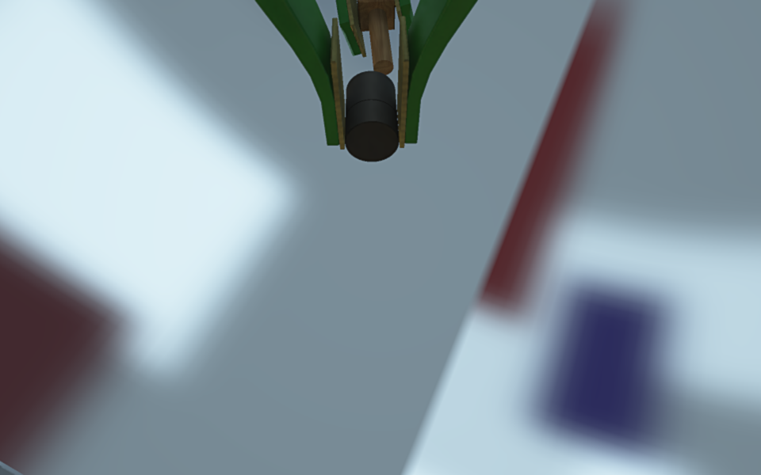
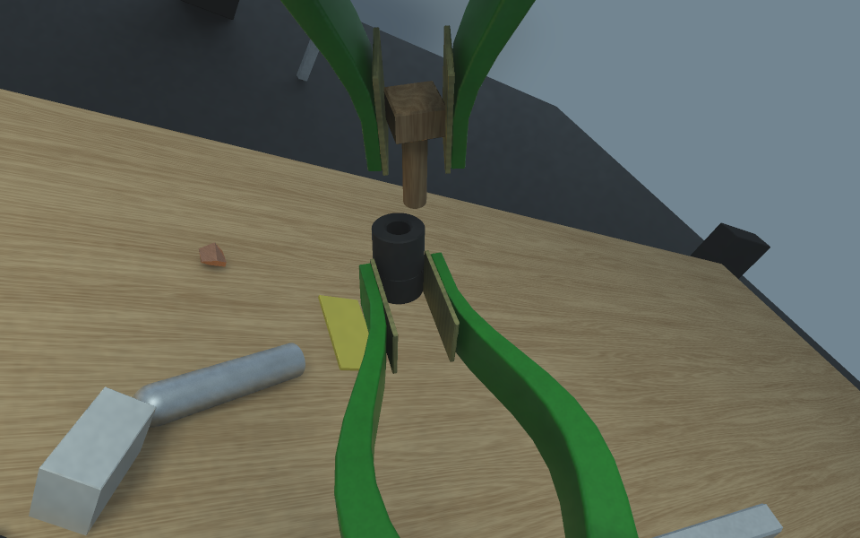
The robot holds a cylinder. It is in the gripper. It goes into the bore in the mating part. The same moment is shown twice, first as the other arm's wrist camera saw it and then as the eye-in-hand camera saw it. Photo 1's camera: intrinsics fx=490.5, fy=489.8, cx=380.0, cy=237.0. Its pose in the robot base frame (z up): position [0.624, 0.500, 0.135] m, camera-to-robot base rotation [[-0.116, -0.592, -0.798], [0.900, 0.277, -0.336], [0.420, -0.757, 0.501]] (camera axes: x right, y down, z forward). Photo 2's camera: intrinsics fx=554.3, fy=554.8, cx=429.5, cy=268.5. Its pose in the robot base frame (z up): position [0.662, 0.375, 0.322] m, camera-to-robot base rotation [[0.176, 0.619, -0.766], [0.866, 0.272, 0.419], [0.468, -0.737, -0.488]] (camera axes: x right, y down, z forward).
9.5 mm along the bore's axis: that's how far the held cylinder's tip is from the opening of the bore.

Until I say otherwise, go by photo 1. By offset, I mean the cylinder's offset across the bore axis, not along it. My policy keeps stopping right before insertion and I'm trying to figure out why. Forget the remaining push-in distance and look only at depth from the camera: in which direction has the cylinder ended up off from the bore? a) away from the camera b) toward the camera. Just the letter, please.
b
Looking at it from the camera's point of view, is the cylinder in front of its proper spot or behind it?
front
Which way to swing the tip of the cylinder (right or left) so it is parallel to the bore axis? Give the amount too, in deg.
left, 3°
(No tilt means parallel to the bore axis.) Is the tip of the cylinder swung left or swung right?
It's swung right.
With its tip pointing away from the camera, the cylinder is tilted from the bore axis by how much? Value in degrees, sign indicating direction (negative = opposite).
+10
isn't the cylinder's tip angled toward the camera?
no
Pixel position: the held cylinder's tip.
[383, 67]
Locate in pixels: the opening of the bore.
[370, 91]
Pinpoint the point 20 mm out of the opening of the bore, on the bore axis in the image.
[369, 55]
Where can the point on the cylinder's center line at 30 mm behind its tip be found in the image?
[375, 6]
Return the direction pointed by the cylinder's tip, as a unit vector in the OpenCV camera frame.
[0.09, 0.89, -0.45]
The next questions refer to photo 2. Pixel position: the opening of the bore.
[398, 226]
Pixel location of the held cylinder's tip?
[414, 200]
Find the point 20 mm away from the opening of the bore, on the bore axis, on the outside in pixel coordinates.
[397, 165]
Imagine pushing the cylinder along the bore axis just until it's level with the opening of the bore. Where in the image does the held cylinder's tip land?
[414, 228]
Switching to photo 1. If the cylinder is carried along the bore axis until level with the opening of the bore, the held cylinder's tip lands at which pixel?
[384, 85]
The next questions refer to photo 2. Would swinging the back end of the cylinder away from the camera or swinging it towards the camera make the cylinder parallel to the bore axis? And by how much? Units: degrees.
away, 10°
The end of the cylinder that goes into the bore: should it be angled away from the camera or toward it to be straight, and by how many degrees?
Toward the camera, 10°
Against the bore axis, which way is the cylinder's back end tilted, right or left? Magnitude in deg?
left, 1°
